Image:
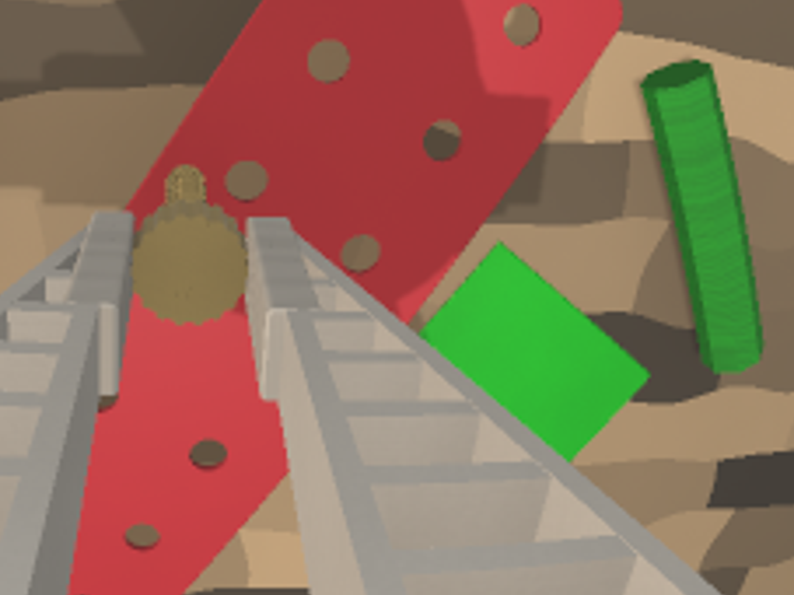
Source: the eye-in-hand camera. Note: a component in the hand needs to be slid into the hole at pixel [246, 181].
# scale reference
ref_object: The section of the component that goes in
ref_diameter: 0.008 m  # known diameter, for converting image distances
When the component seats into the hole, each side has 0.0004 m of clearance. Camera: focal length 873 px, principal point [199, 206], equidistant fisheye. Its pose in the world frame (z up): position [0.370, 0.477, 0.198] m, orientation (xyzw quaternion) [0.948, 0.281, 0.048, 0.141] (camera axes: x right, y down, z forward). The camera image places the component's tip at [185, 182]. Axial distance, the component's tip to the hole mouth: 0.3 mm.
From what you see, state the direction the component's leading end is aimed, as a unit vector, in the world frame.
[-0.04, 0.03, -1.00]
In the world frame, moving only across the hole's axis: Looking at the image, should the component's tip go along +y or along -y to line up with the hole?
+y
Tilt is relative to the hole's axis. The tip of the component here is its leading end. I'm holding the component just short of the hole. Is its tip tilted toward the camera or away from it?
Toward the camera.
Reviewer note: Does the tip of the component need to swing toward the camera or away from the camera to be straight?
The tip needs to swing 3° away from the camera.
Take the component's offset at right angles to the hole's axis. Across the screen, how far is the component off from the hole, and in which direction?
12 mm to the left
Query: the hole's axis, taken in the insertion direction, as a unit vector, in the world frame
[0.00, 0.00, -1.00]
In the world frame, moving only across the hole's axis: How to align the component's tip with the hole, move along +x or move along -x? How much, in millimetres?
10 mm +x
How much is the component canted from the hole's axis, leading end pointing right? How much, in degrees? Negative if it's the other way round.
-1
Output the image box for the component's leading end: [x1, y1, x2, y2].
[167, 164, 204, 200]
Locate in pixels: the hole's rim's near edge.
[244, 160]
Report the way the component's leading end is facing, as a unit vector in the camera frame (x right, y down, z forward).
[-0.03, -0.34, 0.94]
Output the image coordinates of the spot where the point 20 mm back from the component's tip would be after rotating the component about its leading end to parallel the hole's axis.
[185, 212]
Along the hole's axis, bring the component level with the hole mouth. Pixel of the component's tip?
[185, 182]
